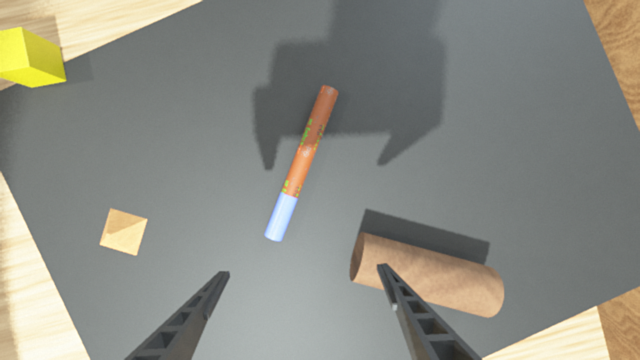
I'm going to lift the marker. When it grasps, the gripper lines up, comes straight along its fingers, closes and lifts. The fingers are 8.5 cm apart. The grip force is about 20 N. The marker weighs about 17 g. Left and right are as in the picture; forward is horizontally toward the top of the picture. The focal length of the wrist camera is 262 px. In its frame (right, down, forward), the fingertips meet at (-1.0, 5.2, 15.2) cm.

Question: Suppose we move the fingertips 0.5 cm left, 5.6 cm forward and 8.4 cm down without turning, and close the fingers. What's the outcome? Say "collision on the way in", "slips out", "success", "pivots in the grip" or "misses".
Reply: success

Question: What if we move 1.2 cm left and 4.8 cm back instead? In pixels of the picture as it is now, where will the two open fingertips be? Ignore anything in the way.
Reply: (209, 355) and (355, 348)
